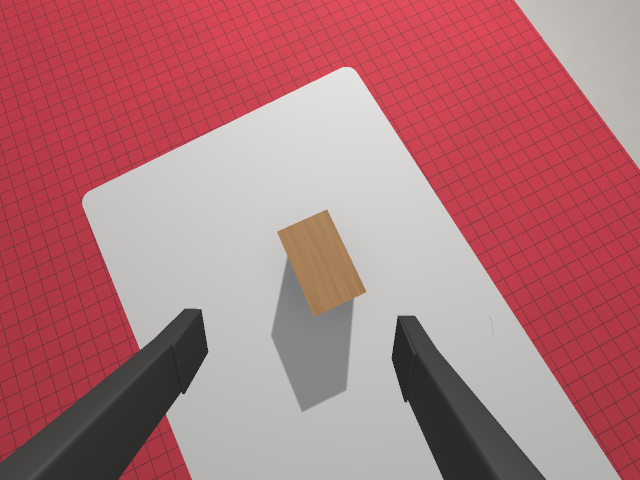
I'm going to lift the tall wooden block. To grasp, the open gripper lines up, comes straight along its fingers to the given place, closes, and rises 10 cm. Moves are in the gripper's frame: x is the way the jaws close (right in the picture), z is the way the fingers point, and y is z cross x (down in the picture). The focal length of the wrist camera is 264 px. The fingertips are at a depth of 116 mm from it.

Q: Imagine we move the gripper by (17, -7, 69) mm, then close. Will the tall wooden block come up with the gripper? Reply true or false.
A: true

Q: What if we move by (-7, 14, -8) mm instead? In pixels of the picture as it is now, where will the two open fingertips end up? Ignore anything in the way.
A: (184, 370) and (377, 377)

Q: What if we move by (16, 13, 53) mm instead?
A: (267, 292) and (396, 296)

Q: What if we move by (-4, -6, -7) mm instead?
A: (186, 330) and (389, 337)

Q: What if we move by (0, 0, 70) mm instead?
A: (249, 263) and (370, 266)
